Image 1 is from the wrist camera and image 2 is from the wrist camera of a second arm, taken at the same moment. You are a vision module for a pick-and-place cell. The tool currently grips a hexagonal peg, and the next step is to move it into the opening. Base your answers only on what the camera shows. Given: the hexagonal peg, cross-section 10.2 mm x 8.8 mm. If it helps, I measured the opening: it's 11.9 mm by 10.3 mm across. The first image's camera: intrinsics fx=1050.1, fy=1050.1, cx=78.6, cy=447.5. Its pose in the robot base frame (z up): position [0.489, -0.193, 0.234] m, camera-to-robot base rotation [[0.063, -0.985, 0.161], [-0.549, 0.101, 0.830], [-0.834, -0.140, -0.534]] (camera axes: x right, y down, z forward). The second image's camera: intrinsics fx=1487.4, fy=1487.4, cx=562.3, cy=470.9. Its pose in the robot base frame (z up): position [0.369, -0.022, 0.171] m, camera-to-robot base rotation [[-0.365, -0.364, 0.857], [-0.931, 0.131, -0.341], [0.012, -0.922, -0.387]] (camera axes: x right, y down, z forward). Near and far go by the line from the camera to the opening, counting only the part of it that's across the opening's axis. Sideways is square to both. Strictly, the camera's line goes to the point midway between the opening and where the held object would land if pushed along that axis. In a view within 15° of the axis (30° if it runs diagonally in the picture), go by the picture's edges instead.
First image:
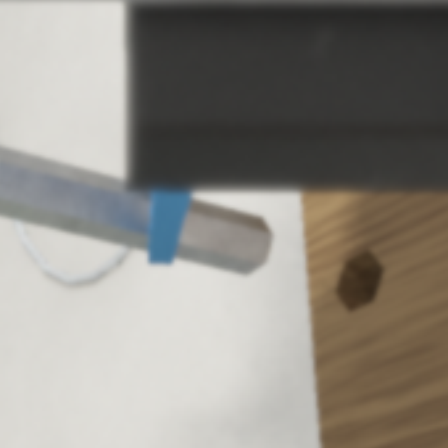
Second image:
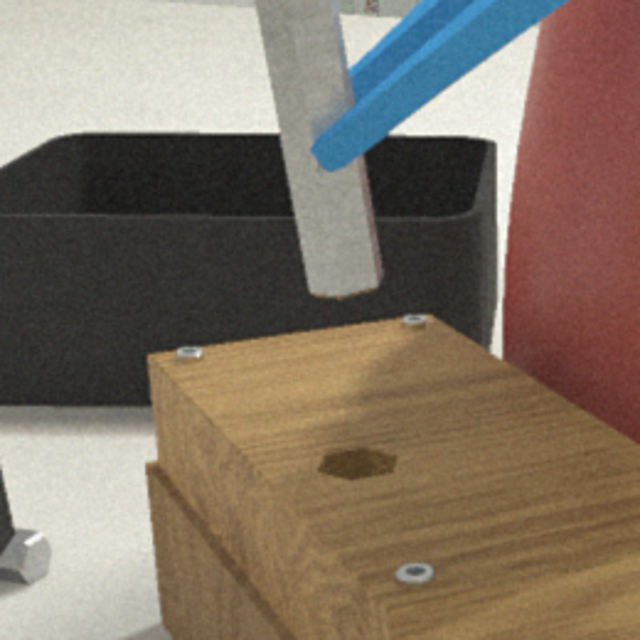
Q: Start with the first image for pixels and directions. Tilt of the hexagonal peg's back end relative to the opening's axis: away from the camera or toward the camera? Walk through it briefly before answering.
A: If it were straight, the hexagonal peg would be seen about 51° from end-on
It's seen about 58° from end-on
Its back end leans 58 - 51 = 7° away from the camera, so its tip points toward the camera
Answer: away
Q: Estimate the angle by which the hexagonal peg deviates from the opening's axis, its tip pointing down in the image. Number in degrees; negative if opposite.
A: -3
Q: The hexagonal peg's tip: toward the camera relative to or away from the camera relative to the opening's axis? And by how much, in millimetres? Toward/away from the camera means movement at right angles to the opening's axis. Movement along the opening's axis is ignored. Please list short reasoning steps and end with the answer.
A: The first image: tip at (258, 247), opening at (359, 281)
The second image: tip at (347, 288), opening at (357, 463)
Let g be the gap along the axis, d the offset away from the first image's camera, and s the offset downward in the first image
s ≈ -0.1 mm
In the first image it looks 17.8 mm out along the axis: 0.71 g + 0.7 d = 17.8
In the second image it looks -0.3 mm across the axis (right is positive): -0.97 d - 0.23 s = -0.3
Solving: g = 24.7 mm, d = 0.3 mm
Answer: away, 0.3 mm
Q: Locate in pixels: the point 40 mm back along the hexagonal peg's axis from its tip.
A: (44, 192)
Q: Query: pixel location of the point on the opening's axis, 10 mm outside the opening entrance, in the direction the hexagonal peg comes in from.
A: (320, 268)
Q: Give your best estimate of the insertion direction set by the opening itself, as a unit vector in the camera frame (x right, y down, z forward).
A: [0.83, 0.14, 0.53]
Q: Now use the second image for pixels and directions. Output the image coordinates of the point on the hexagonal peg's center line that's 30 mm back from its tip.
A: (305, 52)
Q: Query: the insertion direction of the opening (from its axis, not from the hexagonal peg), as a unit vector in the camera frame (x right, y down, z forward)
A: [-0.01, 0.92, 0.39]
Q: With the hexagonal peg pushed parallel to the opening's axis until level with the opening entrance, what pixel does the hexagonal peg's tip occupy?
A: (355, 463)
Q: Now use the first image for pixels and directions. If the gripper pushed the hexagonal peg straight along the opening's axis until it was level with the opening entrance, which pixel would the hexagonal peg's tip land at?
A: (358, 280)
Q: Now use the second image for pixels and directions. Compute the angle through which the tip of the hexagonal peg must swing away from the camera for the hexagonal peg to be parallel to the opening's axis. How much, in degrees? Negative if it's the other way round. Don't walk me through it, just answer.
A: -1
